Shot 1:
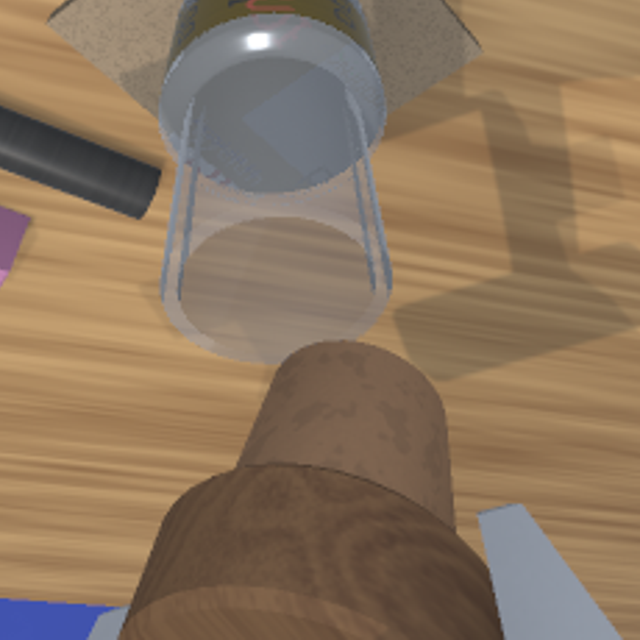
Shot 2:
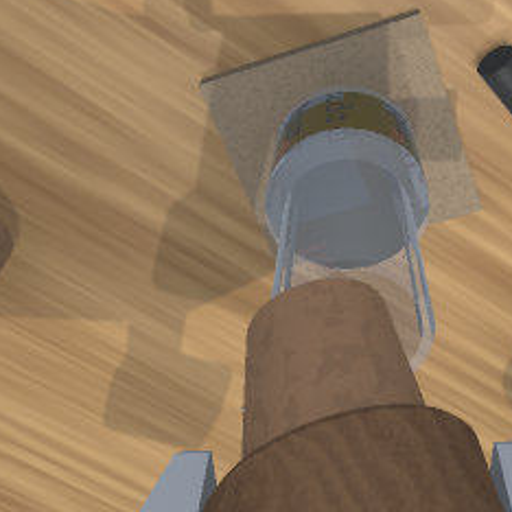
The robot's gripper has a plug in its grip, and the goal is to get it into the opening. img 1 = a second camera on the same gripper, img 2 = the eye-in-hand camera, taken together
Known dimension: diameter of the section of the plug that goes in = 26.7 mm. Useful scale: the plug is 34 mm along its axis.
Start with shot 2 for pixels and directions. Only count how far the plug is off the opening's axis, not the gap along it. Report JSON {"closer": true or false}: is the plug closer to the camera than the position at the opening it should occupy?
{"closer": true}
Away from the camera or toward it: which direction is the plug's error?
Toward the camera.
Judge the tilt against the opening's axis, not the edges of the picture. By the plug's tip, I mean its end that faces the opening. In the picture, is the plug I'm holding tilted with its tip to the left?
Yes
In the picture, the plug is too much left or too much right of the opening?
Too much left
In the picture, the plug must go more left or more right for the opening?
More right
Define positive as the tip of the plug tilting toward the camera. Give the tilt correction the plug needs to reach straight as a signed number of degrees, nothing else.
-13
